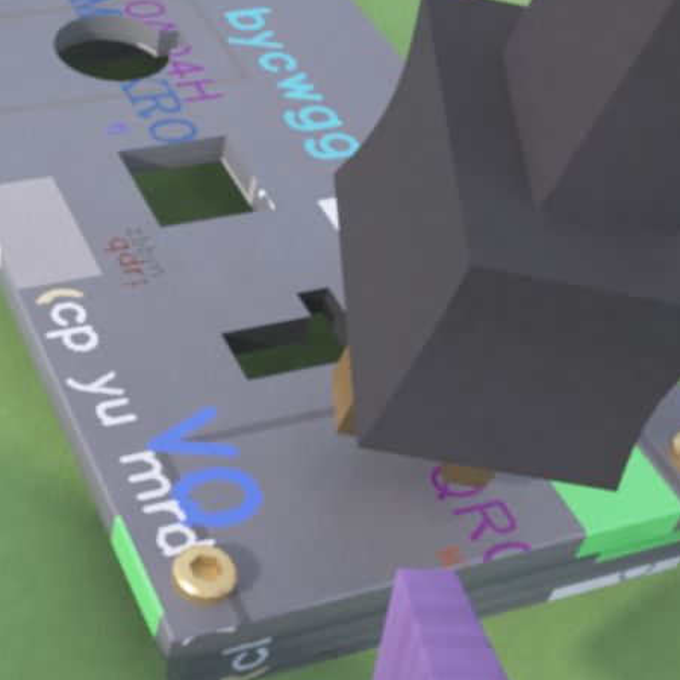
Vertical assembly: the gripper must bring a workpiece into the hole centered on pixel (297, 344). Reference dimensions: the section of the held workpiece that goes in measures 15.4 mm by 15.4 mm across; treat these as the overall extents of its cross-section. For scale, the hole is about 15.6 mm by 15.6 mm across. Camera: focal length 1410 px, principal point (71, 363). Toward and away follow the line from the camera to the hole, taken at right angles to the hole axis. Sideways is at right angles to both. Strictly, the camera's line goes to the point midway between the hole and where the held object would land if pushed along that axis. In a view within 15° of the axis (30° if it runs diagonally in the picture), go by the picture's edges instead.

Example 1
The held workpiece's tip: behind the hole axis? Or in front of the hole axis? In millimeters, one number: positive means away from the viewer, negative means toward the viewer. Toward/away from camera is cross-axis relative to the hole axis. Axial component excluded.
-10.9
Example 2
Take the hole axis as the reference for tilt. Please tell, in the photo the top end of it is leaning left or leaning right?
right
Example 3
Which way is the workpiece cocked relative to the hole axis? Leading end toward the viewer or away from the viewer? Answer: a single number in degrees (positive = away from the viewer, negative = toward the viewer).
2
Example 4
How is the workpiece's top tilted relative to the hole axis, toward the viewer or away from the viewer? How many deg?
2 degrees toward
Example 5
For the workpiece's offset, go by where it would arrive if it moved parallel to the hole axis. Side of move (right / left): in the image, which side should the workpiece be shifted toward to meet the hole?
Left
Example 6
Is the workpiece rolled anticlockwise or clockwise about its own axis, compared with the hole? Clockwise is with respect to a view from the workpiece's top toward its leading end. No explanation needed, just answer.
Clockwise
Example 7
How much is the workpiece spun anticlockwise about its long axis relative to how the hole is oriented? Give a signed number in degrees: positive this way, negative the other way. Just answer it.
-22
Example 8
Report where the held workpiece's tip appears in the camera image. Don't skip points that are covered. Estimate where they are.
(402, 418)
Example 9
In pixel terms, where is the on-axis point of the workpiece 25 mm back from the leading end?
(507, 255)
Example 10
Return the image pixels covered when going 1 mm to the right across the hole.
9.0
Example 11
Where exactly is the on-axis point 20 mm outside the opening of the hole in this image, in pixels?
(334, 206)
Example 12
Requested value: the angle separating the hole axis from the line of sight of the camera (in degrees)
47
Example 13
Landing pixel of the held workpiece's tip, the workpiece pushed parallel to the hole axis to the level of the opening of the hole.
(392, 446)
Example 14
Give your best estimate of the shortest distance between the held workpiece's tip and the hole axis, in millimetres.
17.0
